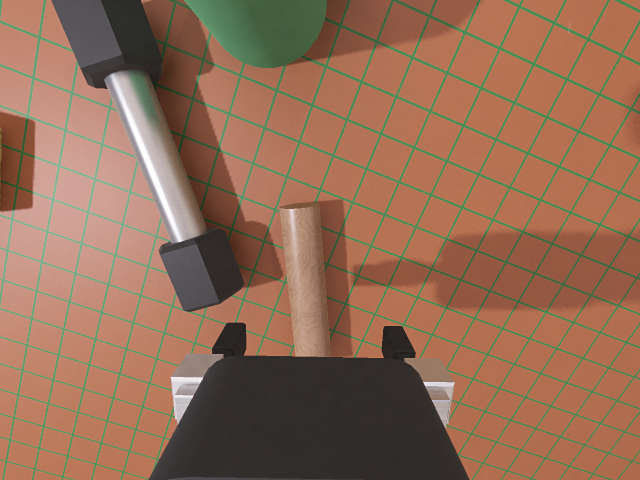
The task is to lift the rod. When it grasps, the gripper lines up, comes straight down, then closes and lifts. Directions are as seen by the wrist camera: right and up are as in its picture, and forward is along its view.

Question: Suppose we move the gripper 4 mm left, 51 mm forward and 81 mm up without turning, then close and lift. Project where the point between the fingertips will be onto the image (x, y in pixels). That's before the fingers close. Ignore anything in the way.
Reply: (309, 195)

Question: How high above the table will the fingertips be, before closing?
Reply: 10 mm

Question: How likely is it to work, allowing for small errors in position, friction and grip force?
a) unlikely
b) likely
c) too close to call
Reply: c
